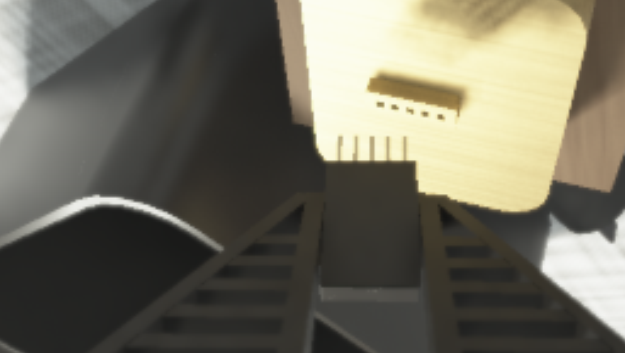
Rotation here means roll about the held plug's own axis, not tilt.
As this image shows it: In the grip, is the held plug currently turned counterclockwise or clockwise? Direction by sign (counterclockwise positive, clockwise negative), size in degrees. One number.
0
